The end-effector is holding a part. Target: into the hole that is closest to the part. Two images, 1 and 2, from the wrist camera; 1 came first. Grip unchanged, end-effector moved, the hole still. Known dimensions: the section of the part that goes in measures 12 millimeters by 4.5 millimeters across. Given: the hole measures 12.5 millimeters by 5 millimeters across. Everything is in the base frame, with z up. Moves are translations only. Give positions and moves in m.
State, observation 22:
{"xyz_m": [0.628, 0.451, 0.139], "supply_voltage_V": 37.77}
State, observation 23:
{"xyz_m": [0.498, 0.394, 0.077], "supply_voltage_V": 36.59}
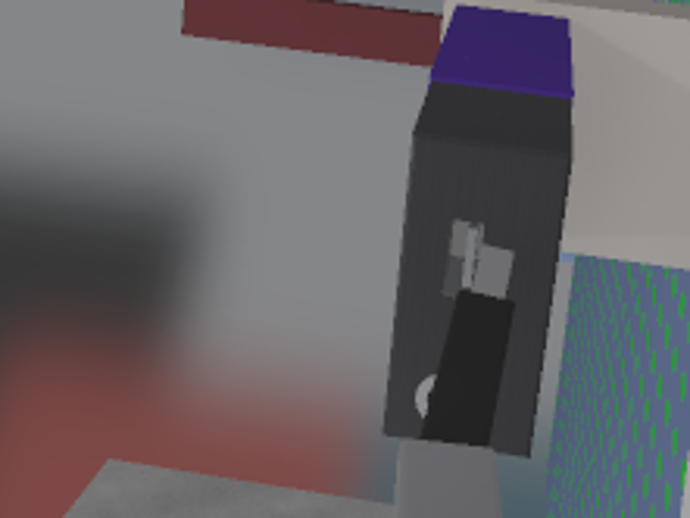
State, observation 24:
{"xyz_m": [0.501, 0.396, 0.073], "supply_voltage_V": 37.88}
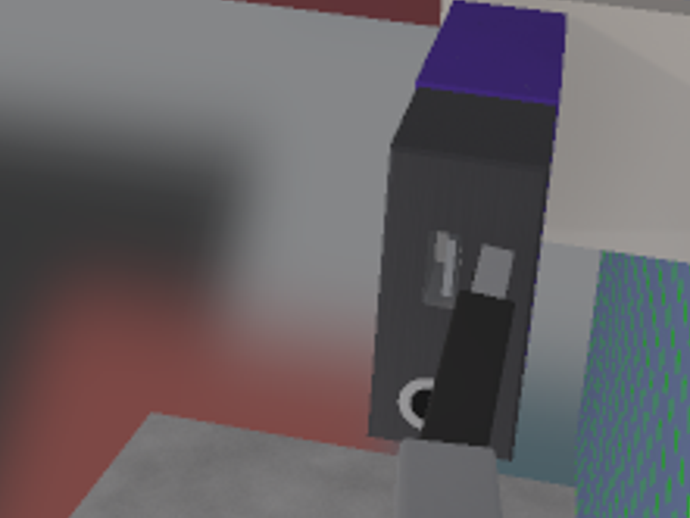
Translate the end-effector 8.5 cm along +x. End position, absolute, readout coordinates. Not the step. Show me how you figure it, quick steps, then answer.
Now at [0.501, 0.396, 0.073]
Move by [0.085, 0.000, 0.000]
x: 0.501 + 0.085 = 0.586
y: 0.396 + 0.000 = 0.396
z: 0.073 + 0.000 = 0.073
=> [0.586, 0.396, 0.073]
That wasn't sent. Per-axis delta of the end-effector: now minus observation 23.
[0.003, 0.002, -0.004]
